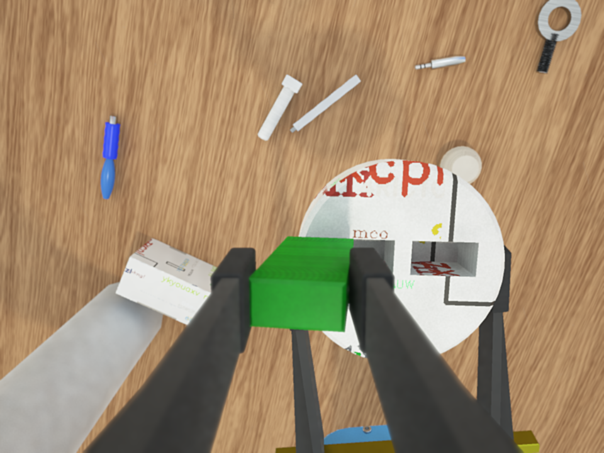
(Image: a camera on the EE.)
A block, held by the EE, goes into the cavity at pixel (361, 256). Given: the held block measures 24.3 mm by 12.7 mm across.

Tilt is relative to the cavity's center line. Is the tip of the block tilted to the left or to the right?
The tip is tilted to the right.

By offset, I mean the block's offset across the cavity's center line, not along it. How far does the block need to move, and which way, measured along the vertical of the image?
2.1 mm toward the bottom

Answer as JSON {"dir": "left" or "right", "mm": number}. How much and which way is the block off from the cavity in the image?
{"dir": "left", "mm": 15.7}

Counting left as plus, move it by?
-15.7 mm

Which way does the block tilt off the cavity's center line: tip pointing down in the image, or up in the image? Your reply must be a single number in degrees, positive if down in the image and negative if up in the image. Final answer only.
0
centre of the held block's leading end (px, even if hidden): [320, 253]
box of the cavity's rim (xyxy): [327, 238, 395, 274]
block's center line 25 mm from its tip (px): [312, 271]
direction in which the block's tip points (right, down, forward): [0.14, -0.17, 0.98]
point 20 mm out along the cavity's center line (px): [367, 270]
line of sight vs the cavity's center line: 14 deg

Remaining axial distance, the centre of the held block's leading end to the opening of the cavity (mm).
Hard to tell when looking along the axis: roughly 0 to 9 mm. A side view would settle it.
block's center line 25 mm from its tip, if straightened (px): [321, 271]
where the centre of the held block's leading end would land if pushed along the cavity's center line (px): [320, 250]
